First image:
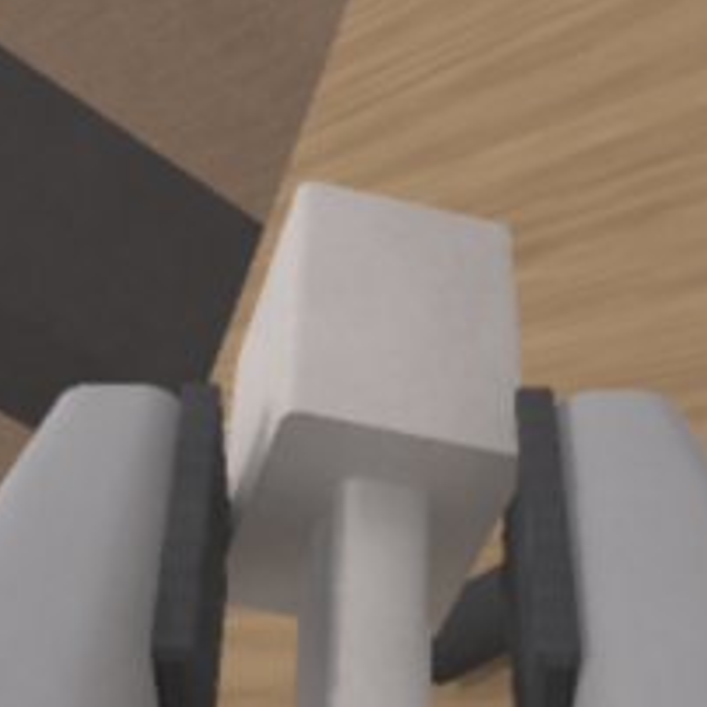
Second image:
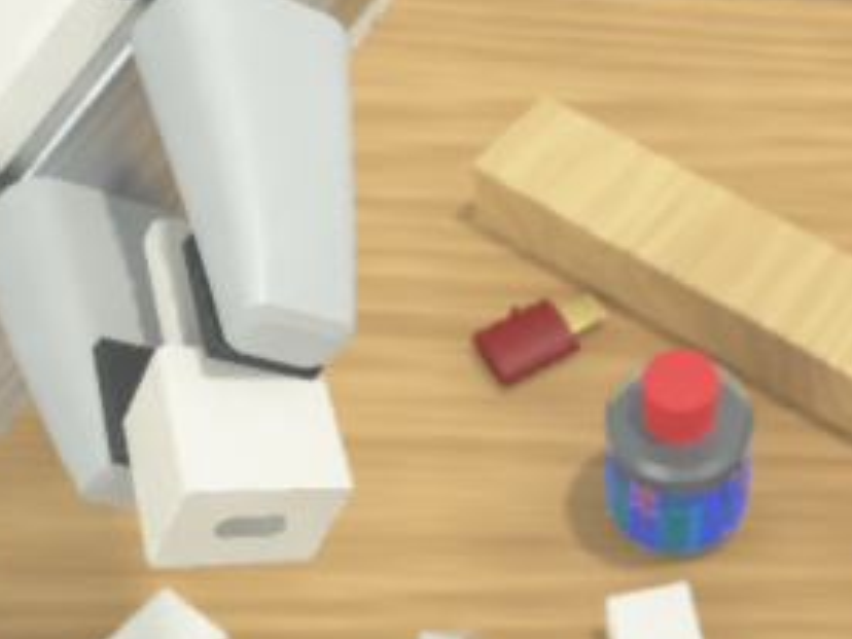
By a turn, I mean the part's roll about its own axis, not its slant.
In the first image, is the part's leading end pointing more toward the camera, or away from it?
away
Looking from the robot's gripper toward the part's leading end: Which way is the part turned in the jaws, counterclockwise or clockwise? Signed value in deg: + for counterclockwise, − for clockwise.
-16
